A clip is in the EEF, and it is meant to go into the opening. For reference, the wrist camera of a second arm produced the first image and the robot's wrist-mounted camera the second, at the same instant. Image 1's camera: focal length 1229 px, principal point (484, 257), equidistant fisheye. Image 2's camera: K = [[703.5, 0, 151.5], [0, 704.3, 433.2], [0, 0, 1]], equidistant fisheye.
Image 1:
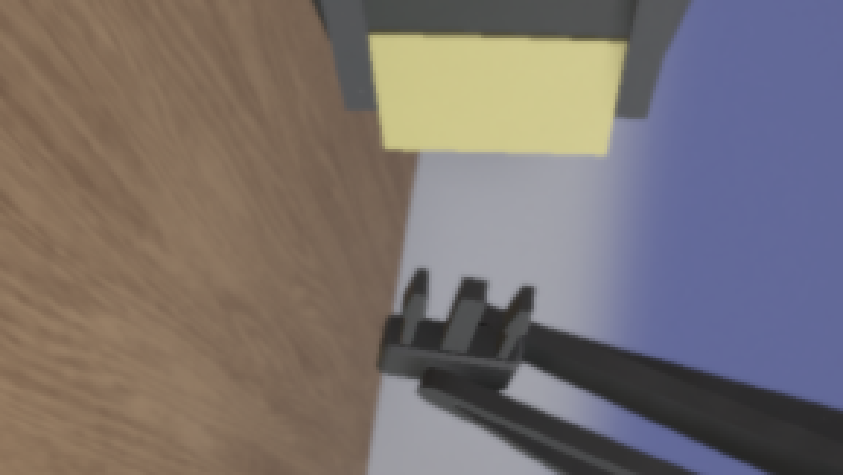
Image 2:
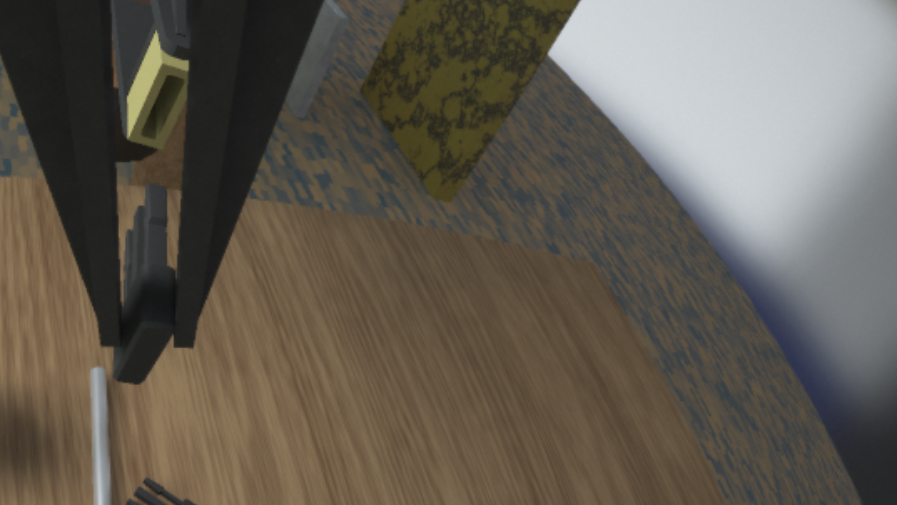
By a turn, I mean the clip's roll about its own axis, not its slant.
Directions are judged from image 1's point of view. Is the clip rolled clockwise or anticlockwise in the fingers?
Anticlockwise

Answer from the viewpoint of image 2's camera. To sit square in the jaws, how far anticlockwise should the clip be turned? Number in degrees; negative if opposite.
16.0

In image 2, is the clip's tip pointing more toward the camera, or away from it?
Away
